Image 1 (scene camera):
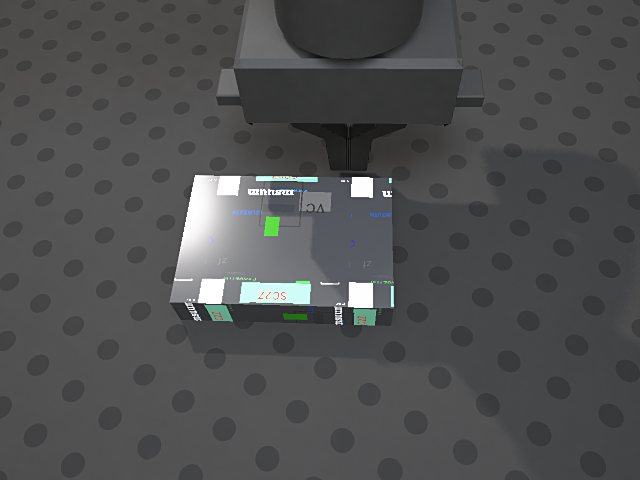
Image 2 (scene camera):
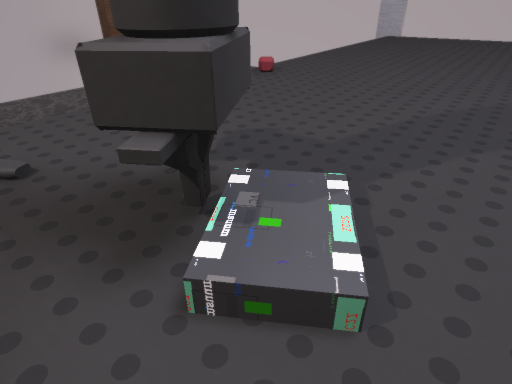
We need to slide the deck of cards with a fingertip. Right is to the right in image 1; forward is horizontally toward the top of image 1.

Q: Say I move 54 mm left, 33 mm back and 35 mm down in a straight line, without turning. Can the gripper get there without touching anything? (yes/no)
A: no
